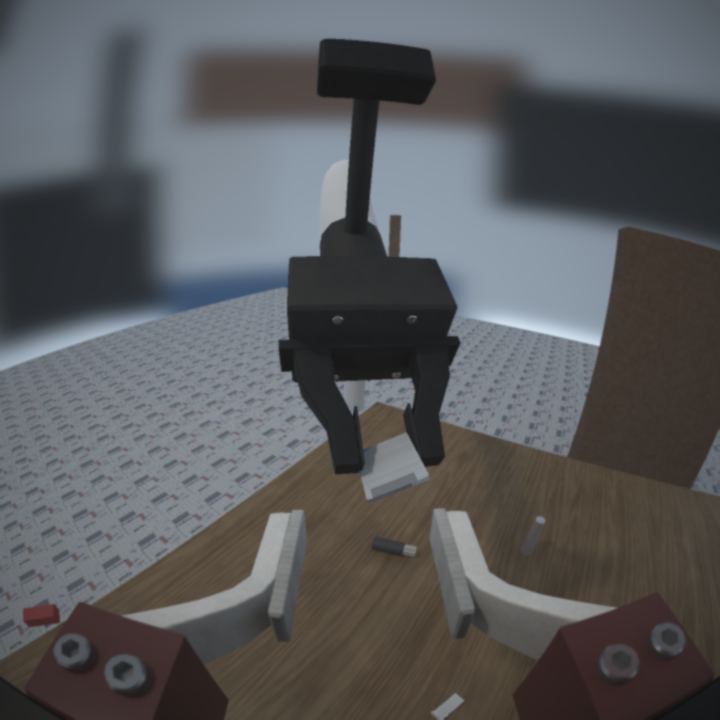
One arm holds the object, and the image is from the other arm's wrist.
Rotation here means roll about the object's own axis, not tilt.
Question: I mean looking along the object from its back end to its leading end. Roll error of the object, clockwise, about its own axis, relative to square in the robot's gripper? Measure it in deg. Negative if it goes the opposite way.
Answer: 21
